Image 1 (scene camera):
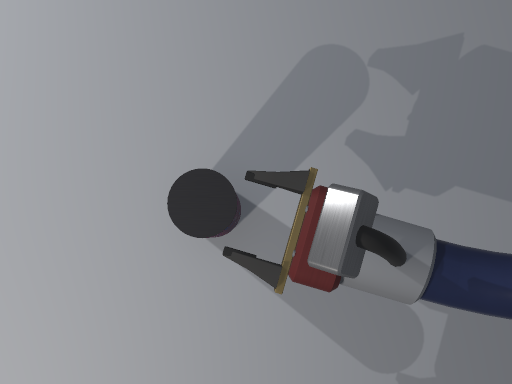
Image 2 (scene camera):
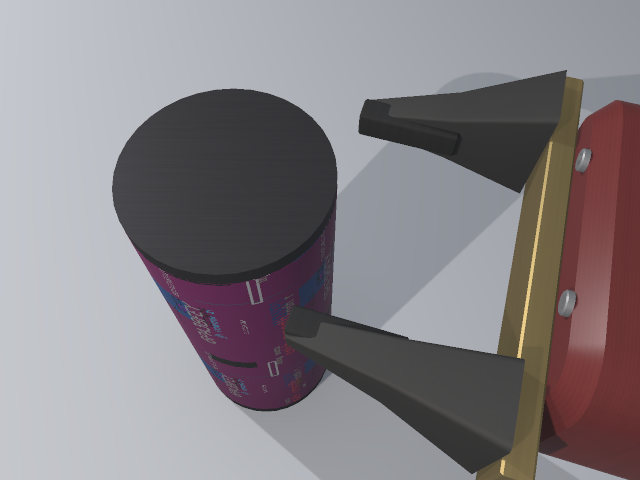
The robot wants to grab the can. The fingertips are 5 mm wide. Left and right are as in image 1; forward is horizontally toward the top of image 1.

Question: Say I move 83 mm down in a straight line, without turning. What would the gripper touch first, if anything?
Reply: Nothing
